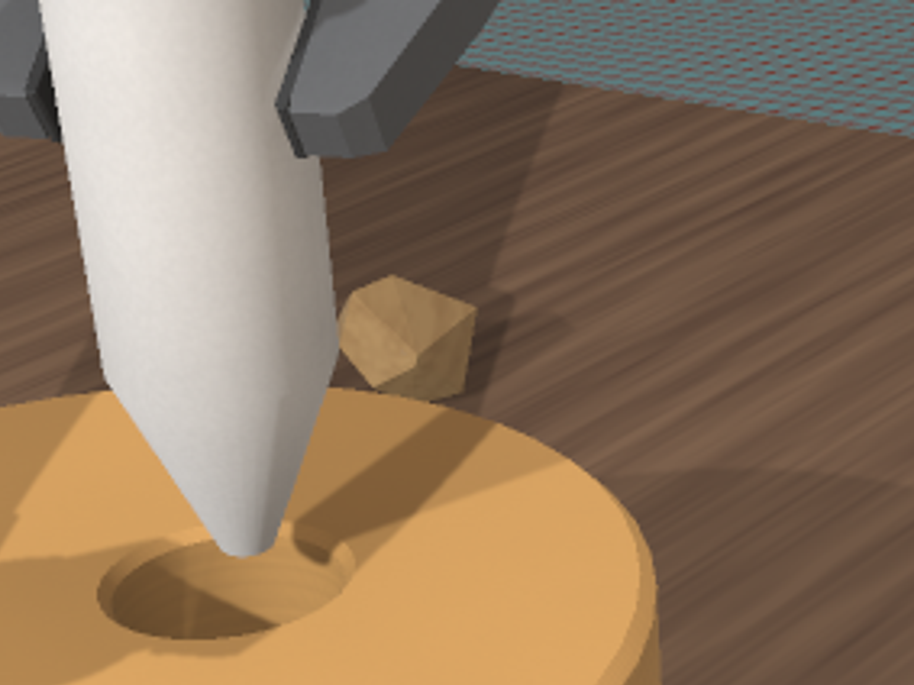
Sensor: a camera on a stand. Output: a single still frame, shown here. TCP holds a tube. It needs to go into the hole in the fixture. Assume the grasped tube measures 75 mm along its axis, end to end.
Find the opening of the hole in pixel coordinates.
[226, 577]

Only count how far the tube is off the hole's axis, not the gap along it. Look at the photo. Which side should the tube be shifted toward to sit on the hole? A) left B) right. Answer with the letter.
A

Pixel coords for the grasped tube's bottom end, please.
[247, 542]

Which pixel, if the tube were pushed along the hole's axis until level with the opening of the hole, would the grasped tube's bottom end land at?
[251, 566]

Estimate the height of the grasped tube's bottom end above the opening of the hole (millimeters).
3 mm

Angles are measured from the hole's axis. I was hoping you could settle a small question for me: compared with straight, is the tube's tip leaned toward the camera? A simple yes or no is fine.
No

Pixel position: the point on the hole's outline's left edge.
[109, 594]

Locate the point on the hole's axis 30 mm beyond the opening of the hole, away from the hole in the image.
[184, 321]

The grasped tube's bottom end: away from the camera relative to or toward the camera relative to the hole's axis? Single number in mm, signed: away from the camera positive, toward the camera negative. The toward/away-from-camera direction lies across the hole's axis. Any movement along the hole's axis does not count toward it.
2

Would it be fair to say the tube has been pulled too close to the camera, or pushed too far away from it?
pushed
